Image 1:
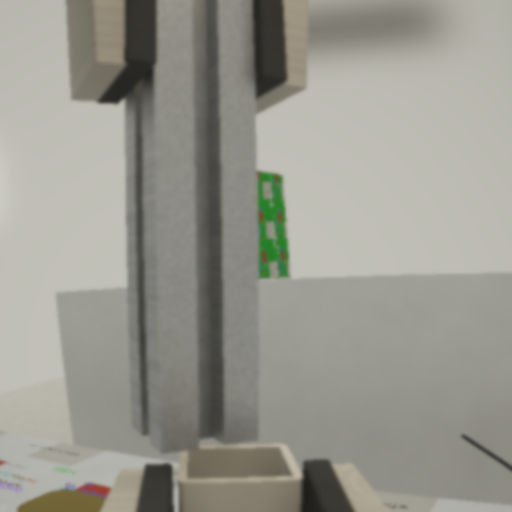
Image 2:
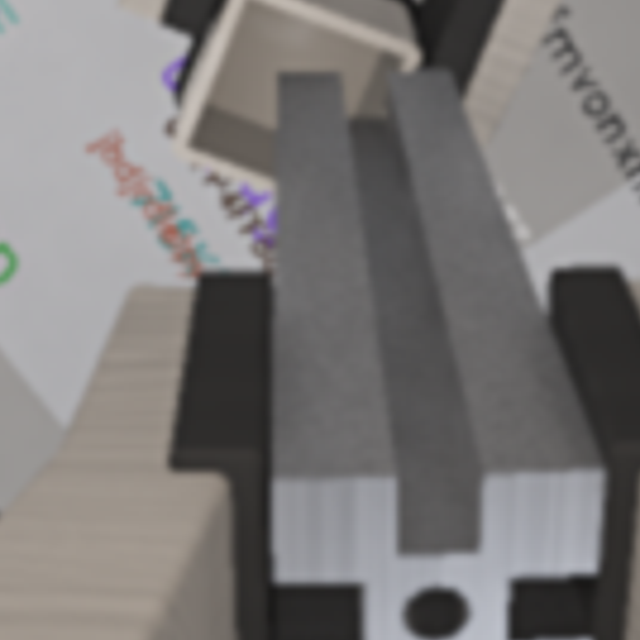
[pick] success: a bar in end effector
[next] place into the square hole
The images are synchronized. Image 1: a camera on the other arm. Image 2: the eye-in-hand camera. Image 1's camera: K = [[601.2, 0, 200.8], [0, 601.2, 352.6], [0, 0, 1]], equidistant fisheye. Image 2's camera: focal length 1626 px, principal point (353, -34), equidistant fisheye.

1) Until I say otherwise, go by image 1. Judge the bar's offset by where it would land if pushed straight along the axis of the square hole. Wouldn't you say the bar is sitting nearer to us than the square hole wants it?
No

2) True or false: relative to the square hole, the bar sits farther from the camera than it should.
True

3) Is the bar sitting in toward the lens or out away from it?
out

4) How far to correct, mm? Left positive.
-9 mm

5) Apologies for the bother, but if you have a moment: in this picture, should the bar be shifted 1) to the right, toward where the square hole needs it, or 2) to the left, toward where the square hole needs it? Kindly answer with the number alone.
1
